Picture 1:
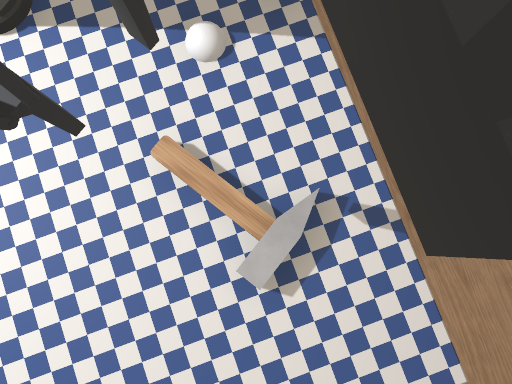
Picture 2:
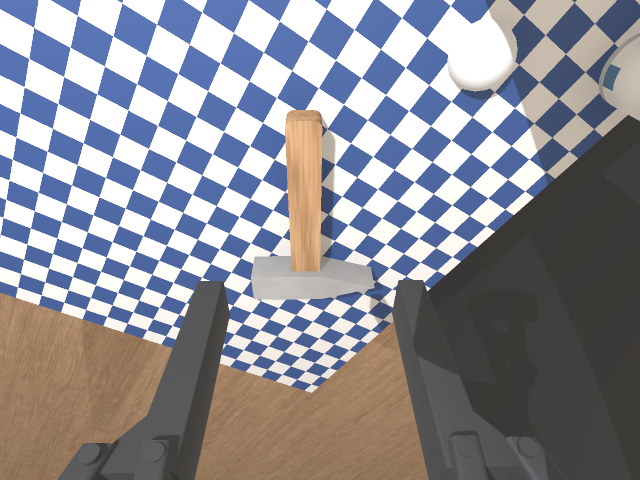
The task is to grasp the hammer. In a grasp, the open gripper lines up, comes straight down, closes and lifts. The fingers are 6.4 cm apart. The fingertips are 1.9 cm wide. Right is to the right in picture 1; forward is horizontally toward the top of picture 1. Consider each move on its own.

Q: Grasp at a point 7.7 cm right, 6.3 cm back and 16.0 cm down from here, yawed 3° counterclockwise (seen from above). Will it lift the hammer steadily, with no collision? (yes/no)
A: no

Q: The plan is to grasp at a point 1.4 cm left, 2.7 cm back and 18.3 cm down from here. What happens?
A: A finger hits the hammer on the way in.
